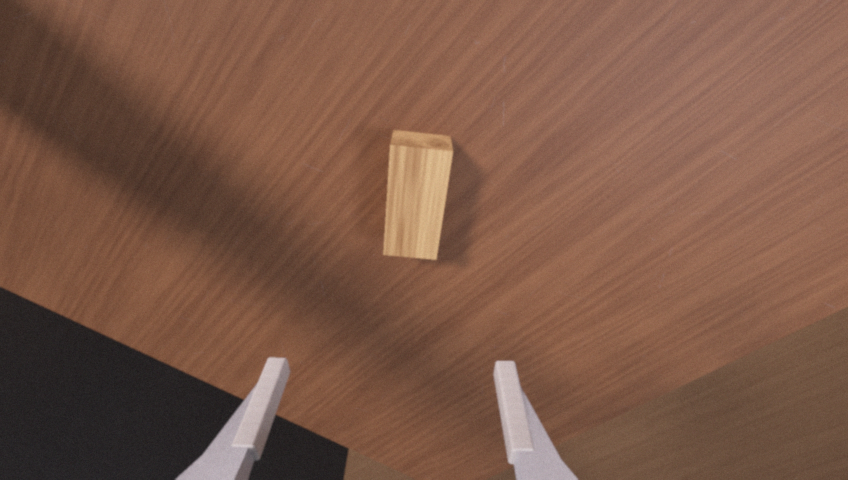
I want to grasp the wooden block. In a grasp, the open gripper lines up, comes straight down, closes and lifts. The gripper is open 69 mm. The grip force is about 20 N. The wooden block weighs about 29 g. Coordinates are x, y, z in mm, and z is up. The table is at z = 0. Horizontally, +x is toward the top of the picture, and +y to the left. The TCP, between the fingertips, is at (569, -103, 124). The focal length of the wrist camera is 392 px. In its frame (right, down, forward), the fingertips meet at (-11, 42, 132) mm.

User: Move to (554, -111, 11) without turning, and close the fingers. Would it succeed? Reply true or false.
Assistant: true
